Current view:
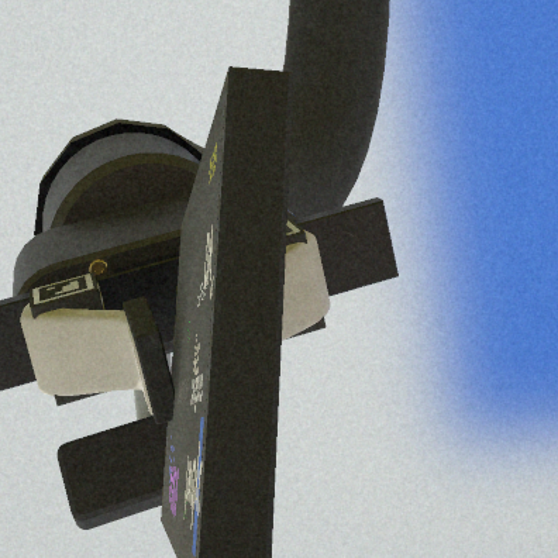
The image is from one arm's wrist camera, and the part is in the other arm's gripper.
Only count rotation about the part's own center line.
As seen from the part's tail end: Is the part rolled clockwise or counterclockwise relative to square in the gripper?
counterclockwise
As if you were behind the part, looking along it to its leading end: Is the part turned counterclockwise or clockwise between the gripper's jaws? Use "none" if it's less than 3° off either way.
counterclockwise
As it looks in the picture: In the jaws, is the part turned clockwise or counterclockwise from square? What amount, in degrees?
clockwise, 19.4°
